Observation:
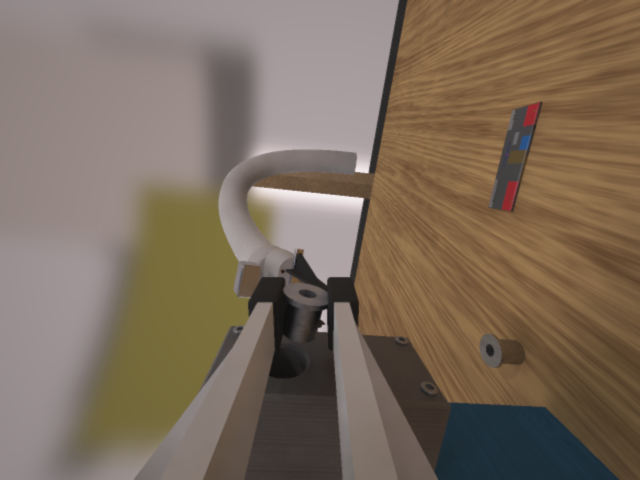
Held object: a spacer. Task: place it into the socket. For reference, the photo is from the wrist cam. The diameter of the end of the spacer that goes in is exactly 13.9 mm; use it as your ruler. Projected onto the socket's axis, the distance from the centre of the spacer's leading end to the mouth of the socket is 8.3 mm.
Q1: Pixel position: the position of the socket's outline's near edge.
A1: (281, 376)
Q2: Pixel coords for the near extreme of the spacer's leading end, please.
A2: (298, 342)
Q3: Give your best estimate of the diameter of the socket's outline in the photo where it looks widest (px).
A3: 48 px
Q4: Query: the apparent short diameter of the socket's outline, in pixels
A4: 31 px
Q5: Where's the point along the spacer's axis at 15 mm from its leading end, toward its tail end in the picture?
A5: (307, 296)
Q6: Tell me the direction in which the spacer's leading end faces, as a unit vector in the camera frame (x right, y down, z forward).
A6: [-0.22, 0.95, 0.21]
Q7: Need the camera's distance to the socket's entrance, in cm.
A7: 11.4 cm
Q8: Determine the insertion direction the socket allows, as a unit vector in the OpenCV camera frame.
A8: [-0.11, 0.97, 0.23]
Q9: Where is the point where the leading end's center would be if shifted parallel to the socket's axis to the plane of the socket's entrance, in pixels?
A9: (297, 350)
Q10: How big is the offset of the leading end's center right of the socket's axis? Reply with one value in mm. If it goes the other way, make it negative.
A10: 4.8
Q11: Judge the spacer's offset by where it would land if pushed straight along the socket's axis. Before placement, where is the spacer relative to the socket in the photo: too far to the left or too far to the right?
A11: It's too far to the right.
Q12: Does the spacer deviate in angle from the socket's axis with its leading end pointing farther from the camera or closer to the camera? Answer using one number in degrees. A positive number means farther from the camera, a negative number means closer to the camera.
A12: -1
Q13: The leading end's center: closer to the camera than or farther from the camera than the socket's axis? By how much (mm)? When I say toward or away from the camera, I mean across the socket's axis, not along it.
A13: farther, 6.0 mm
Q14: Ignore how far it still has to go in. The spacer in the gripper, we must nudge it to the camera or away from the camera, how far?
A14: To the camera, 6.0 mm.
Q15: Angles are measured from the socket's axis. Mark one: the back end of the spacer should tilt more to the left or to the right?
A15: left
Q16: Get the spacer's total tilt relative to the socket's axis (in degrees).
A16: 7 degrees
